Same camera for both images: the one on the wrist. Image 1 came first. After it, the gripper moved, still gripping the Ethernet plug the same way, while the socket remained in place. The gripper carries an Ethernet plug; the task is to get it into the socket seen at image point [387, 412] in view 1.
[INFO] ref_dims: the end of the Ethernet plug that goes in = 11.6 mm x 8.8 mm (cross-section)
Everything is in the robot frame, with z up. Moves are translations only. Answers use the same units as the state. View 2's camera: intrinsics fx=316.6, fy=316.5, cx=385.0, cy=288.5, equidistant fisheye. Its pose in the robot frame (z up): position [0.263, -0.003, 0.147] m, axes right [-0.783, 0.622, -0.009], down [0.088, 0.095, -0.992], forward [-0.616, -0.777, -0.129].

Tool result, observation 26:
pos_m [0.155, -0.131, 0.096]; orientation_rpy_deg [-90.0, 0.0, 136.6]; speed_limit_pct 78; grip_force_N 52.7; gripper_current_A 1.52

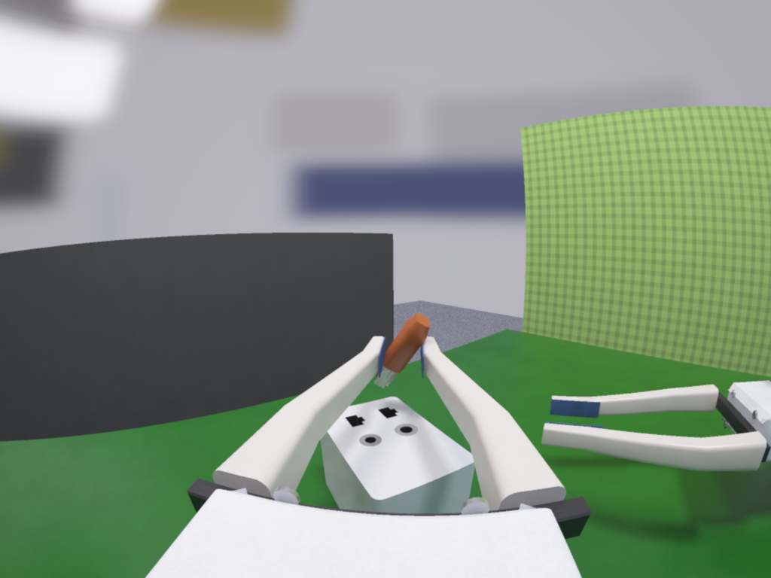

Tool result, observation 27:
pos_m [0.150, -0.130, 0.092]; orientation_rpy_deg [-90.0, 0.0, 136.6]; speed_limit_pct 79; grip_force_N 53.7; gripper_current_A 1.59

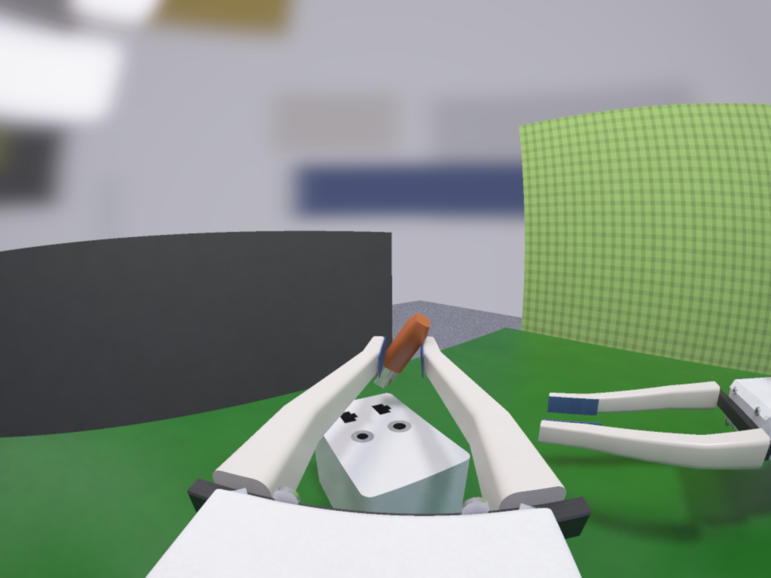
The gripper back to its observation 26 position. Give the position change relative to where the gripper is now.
[0.005, -0.001, 0.004]
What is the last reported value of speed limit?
79%
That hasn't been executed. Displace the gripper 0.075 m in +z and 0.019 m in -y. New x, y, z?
[0.150, -0.149, 0.167]
